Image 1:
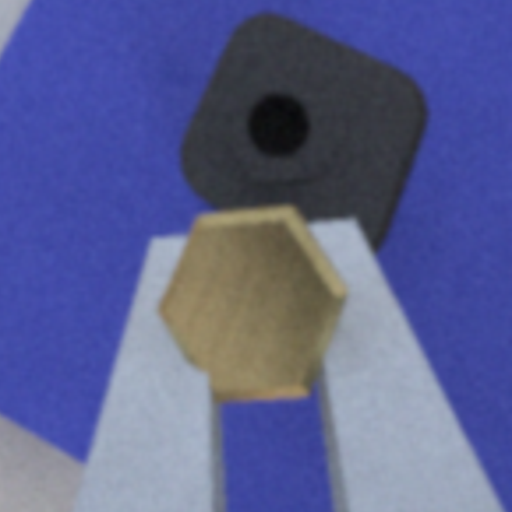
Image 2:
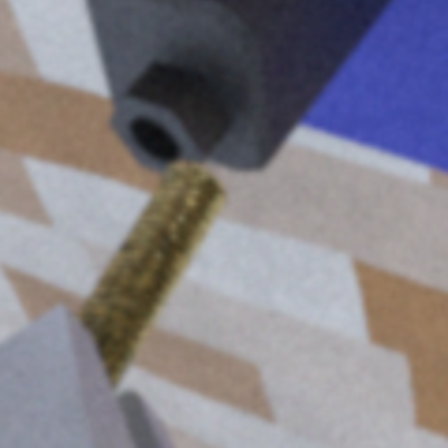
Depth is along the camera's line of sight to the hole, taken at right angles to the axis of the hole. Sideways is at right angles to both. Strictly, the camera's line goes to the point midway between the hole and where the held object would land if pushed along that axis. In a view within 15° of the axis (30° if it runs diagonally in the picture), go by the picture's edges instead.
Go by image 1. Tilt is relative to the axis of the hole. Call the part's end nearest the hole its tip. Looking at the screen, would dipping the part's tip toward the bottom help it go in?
Yes

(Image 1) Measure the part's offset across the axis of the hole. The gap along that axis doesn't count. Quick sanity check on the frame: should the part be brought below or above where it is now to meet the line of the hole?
Above

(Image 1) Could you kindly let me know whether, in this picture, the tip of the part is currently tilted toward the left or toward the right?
The tip is tilted toward the right.
